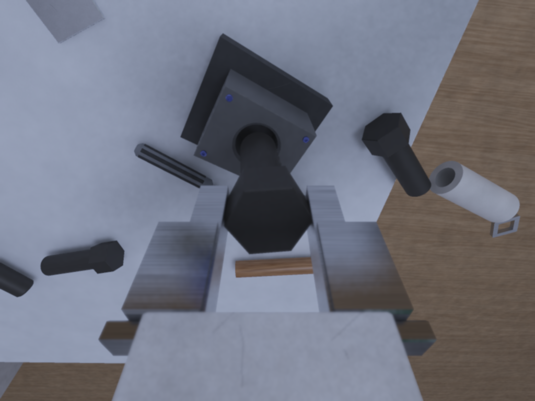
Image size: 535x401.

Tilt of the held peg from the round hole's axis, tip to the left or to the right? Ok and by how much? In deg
left, 3 deg

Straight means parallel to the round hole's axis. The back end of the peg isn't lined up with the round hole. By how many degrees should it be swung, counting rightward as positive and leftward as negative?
-3°

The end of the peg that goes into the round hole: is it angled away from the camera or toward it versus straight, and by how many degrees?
Away from the camera, 6°

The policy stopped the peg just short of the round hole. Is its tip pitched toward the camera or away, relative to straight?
Its tip is pitched away from the camera.

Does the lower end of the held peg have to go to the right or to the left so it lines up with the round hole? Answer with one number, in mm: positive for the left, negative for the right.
1.0

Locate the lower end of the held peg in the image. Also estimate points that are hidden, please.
(258, 148)

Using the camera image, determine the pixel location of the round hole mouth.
(256, 146)

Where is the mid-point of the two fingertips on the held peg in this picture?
(267, 196)

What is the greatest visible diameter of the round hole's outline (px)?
43 px

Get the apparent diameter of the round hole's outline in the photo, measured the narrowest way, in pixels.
39 px

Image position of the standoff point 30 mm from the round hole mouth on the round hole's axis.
(256, 168)

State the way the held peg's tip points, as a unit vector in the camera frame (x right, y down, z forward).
[-0.08, -0.52, 0.85]

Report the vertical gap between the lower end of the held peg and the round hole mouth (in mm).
2.7 mm

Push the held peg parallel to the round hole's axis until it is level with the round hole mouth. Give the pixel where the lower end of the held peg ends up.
(258, 146)
